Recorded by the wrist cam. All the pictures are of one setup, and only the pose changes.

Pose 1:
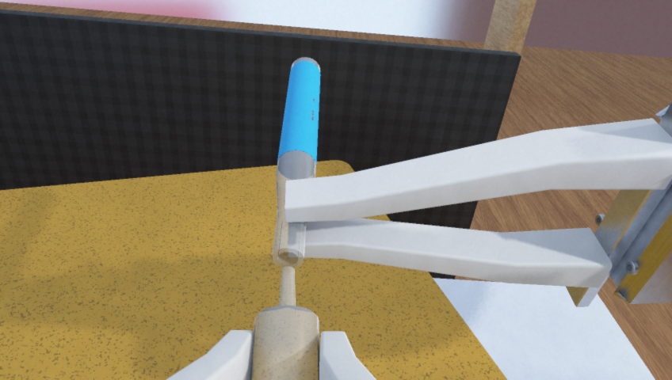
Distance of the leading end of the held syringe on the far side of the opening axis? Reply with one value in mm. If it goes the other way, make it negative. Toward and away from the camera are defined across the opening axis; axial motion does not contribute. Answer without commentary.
4.1
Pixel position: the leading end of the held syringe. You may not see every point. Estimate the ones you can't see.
(287, 269)
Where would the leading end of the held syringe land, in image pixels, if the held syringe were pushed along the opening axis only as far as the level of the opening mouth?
(288, 266)
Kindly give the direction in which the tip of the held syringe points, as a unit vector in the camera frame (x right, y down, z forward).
[-0.04, -0.73, 0.68]
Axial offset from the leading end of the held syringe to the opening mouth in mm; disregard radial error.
1.2 mm

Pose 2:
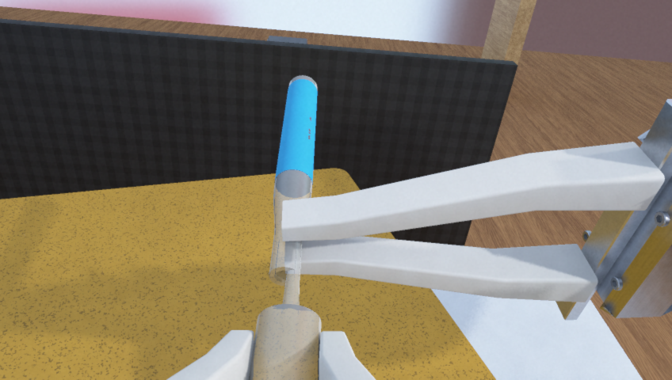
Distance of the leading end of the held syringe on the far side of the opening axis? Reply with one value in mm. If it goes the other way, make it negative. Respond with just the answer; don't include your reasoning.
-3.0
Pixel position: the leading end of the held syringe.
(293, 273)
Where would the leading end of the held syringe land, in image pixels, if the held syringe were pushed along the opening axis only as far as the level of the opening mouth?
(293, 271)
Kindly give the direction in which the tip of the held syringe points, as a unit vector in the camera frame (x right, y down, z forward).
[0.01, -0.67, 0.74]
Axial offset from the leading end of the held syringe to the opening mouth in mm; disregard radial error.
0.9 mm

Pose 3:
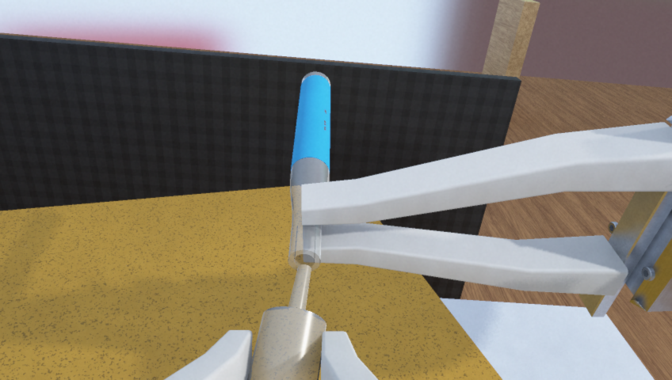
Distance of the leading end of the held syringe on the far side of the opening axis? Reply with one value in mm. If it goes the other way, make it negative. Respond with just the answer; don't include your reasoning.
2.3
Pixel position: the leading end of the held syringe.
(304, 267)
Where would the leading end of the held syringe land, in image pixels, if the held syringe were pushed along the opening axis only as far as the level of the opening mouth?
(304, 266)
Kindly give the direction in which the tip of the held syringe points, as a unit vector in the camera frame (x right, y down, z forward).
[0.13, -0.77, 0.62]
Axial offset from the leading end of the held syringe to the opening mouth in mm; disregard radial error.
0.7 mm

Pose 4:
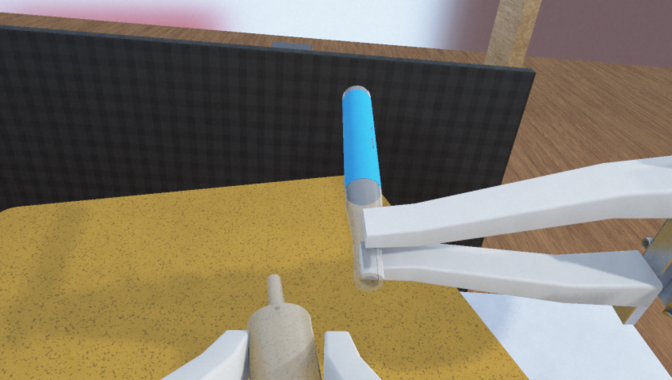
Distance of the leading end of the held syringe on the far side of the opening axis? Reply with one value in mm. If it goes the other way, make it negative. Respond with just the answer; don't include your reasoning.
-5.6
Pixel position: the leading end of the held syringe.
(273, 278)
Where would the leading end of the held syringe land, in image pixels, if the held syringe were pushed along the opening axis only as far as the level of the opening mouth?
(274, 269)
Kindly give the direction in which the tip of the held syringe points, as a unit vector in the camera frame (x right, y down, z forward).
[-0.18, -0.60, 0.78]
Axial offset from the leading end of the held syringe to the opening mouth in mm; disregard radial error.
3.6 mm

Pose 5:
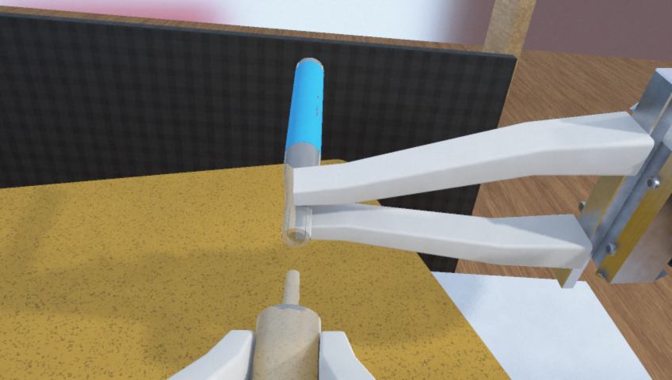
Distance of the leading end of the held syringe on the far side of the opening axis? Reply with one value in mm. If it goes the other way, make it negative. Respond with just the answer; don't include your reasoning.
0.0
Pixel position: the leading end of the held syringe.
(293, 273)
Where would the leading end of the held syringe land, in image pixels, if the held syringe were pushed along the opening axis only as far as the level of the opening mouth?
(296, 238)
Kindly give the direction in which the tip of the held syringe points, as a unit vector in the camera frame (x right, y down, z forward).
[0.01, -0.67, 0.74]
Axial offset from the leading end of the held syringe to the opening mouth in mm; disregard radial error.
15.3 mm
